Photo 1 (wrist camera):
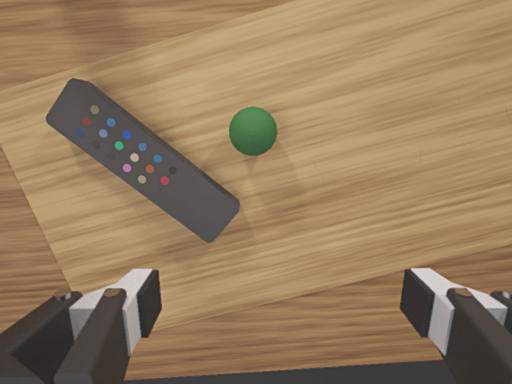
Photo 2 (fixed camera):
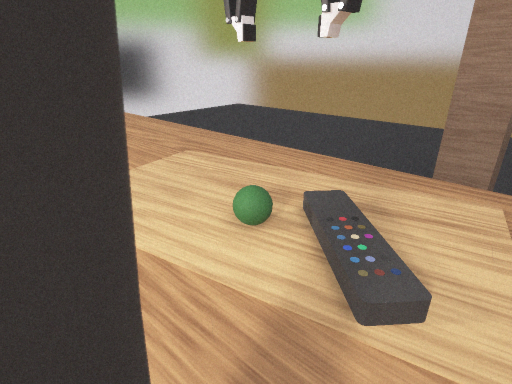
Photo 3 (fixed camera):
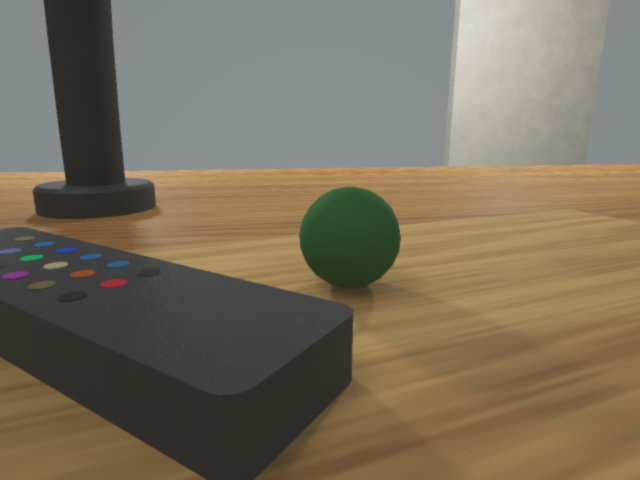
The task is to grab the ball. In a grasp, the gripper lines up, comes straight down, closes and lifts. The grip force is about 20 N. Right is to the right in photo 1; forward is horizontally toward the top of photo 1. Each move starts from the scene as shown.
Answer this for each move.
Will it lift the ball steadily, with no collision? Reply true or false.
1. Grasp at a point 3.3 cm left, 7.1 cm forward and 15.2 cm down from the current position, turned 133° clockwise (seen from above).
false
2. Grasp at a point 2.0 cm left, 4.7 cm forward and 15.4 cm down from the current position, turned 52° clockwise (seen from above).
true
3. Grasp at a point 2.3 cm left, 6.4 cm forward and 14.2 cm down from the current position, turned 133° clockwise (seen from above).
false
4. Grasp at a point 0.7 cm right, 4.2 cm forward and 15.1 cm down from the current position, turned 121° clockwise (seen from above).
false
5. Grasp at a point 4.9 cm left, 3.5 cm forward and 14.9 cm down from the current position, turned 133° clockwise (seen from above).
false
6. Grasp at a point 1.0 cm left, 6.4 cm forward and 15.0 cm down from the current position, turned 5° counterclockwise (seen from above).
true
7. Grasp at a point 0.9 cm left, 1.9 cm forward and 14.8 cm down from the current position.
false
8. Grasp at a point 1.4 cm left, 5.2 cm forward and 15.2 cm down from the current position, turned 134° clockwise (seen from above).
true
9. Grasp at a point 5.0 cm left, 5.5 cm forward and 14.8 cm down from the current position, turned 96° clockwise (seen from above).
false
